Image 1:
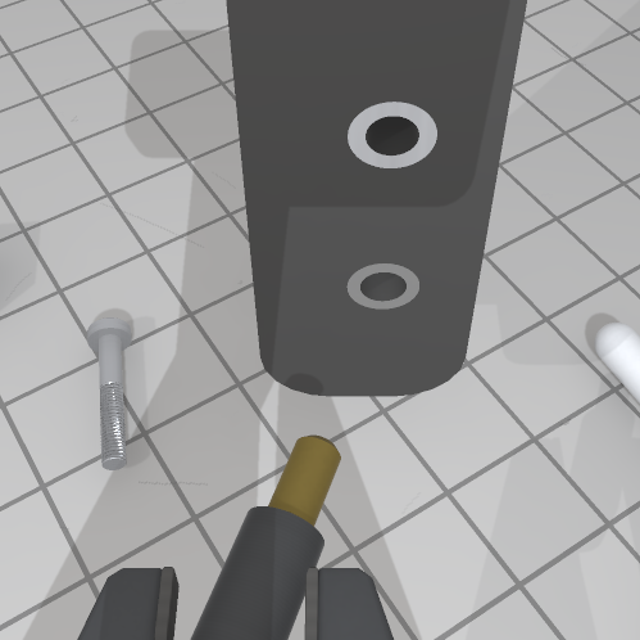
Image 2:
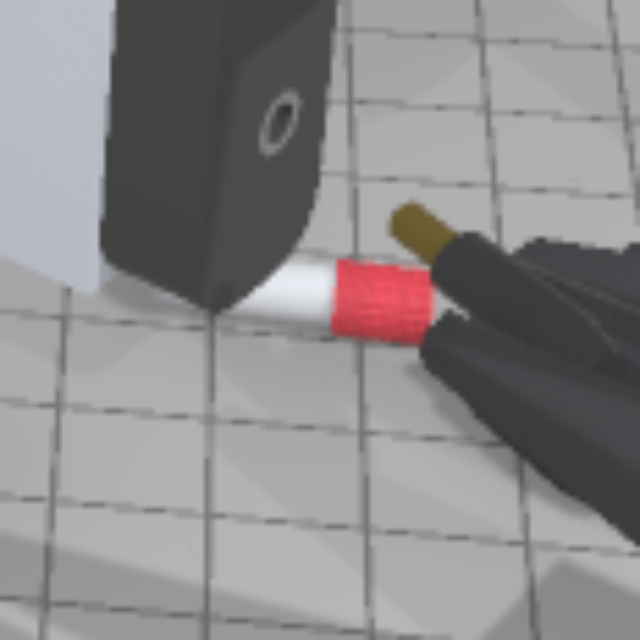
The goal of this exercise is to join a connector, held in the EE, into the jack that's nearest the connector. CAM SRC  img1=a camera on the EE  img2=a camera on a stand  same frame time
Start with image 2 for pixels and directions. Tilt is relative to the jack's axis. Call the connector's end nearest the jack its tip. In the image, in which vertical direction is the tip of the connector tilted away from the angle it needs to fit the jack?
Up
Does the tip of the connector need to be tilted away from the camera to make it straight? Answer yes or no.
no
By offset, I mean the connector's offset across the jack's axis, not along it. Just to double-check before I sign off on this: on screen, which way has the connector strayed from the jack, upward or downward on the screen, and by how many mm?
Downward, 5.1 mm
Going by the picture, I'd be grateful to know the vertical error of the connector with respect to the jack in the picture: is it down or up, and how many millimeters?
Down, 5.1 mm
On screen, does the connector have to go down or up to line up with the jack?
Up
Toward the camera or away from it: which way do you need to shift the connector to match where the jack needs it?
Away
